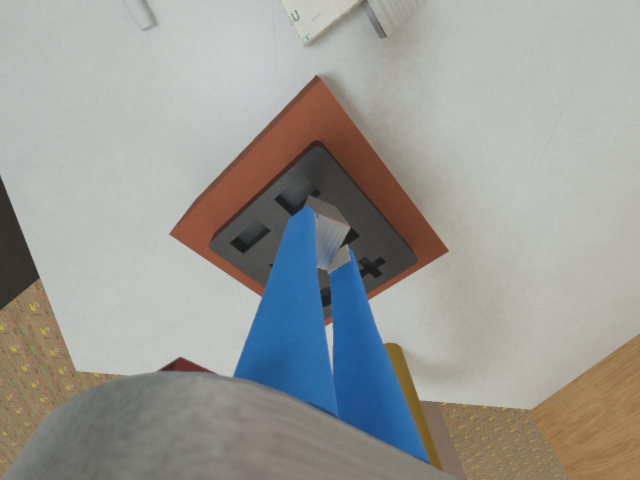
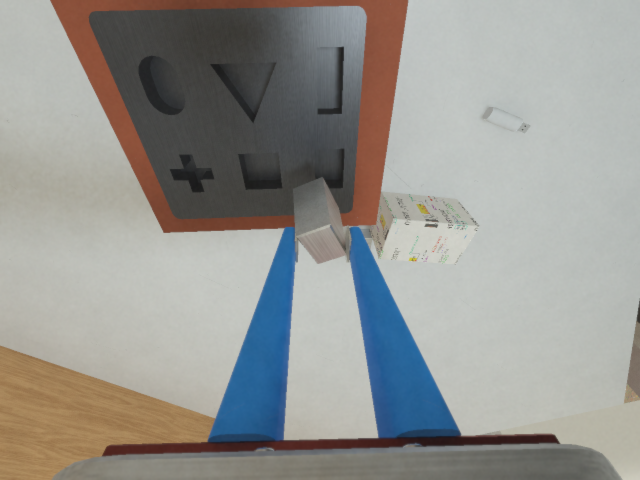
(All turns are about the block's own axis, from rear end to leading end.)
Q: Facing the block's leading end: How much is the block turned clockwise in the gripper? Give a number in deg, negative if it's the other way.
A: +23.8
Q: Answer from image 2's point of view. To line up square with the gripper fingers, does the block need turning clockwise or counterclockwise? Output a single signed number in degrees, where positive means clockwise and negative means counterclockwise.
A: +23.8
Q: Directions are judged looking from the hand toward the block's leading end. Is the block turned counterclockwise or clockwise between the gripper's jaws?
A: counterclockwise
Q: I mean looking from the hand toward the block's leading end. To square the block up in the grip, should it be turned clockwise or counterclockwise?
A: clockwise
